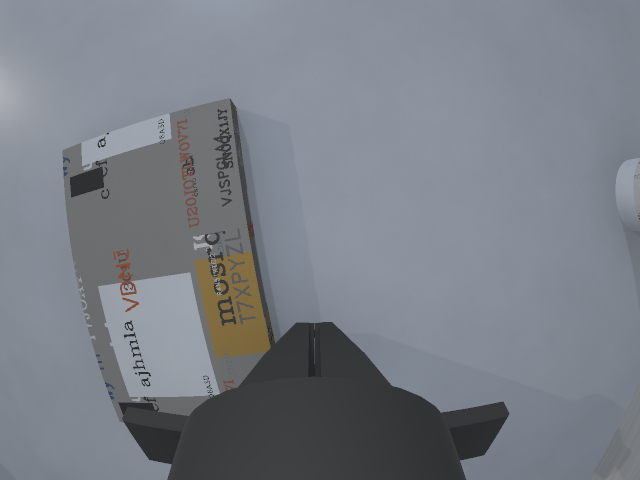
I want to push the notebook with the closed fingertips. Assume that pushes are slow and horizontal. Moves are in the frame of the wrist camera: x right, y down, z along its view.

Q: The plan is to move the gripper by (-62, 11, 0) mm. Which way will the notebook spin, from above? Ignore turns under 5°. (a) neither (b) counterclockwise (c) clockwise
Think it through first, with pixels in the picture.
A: The push goes from (314, 333) to (177, 350).
In the picture, it goes mostly left.
The center of mass is at (160, 279).
The push's line passes below the center of mass.
Pushing left, below the center of mass, turns it clockwise.
Answer: c

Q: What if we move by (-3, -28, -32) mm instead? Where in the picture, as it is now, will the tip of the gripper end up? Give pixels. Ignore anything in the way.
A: (302, 276)
